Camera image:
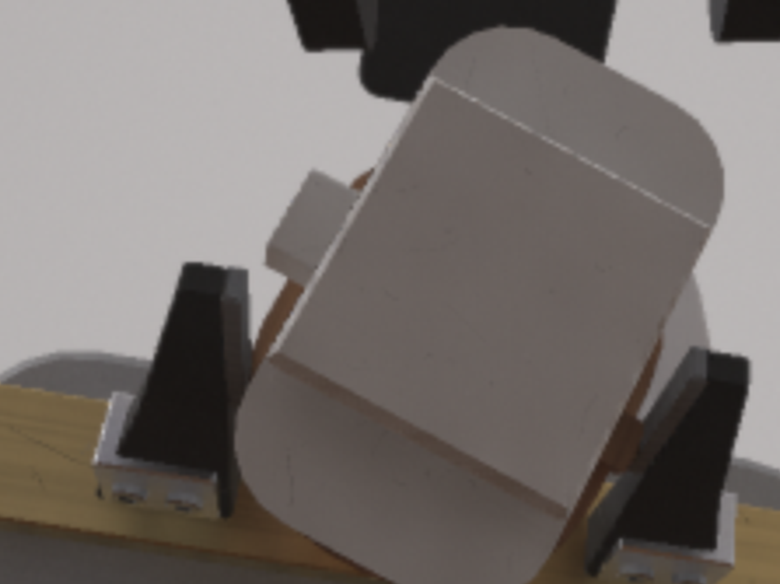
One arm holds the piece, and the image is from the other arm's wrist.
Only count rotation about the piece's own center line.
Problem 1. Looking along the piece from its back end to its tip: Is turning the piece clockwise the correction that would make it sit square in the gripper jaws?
yes
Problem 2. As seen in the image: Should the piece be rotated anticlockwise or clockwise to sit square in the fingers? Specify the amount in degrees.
anticlockwise, 19°
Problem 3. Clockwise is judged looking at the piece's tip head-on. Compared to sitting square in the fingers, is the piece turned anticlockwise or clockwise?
clockwise
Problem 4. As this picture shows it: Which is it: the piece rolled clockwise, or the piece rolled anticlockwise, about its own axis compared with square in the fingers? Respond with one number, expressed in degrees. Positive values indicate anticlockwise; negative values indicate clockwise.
-19
